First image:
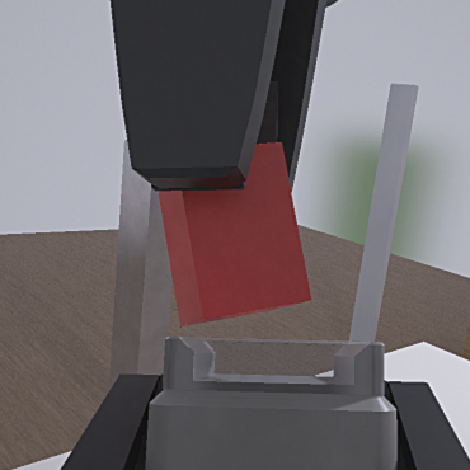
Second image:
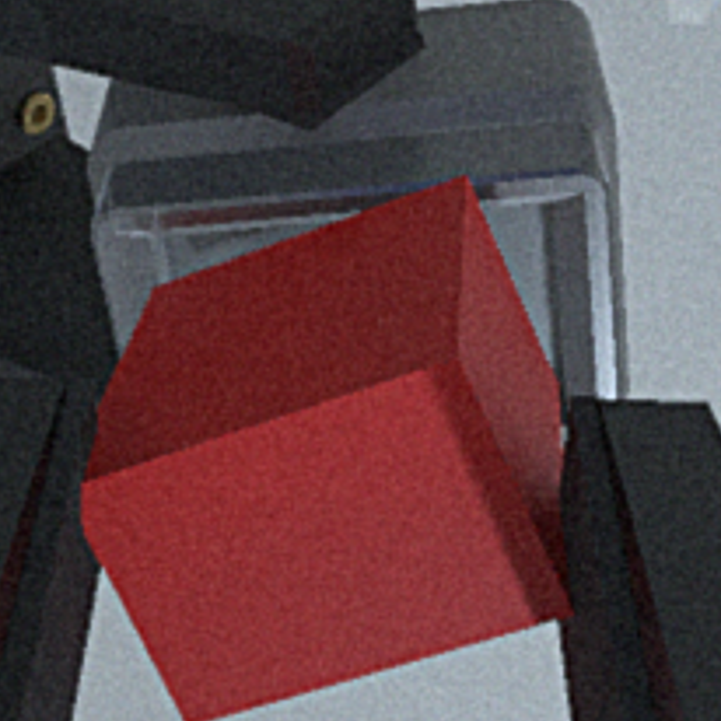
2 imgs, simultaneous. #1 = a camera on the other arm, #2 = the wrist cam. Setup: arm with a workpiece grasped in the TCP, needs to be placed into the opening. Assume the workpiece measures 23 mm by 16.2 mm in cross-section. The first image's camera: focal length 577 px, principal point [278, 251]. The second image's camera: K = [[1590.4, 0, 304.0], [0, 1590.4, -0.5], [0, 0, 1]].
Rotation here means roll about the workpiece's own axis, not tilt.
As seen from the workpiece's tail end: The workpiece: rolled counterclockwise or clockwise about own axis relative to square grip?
Counterclockwise

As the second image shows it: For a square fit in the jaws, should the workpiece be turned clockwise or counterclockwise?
Clockwise
